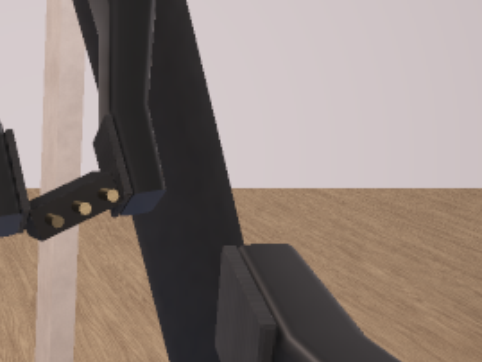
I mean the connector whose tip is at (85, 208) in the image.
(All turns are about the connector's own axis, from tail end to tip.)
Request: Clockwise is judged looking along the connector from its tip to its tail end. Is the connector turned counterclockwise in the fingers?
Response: Yes
